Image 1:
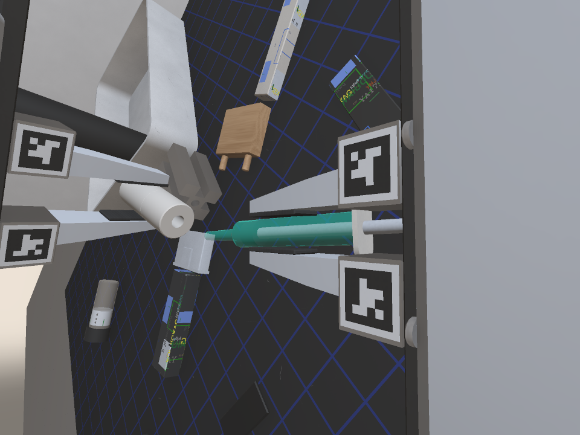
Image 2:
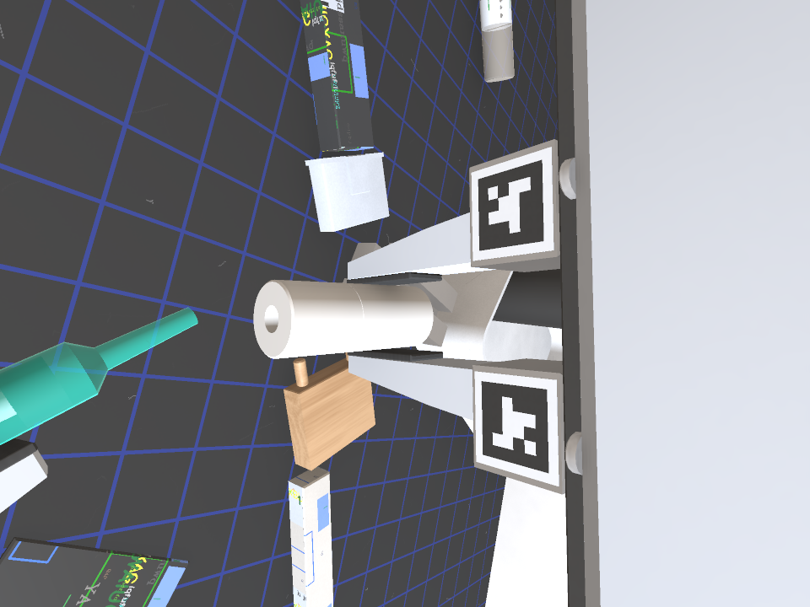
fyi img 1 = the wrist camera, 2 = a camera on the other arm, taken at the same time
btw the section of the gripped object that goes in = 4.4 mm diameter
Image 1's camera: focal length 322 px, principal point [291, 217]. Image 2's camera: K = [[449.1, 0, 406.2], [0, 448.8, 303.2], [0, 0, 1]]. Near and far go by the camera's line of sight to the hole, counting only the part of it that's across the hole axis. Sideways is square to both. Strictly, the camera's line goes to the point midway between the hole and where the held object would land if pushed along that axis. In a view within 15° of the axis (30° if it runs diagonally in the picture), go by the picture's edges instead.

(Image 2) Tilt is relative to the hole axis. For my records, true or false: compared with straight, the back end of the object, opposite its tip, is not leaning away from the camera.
False

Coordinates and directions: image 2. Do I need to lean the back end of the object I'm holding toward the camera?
Yes.

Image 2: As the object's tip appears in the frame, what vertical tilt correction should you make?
Tip tilted down

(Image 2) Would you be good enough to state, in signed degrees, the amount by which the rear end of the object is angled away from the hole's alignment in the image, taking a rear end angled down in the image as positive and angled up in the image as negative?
+26°

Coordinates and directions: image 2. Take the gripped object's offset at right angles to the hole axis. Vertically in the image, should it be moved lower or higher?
Lower

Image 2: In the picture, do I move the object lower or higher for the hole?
Move it lower in the picture.

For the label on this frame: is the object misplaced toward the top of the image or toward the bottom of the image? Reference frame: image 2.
Top

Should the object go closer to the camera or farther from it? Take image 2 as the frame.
Closer

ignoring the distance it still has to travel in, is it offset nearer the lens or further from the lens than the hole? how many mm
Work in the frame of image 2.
further from the lens, 7 mm

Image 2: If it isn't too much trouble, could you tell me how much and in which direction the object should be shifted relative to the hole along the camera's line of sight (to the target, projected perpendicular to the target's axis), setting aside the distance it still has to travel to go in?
7 mm toward the camera
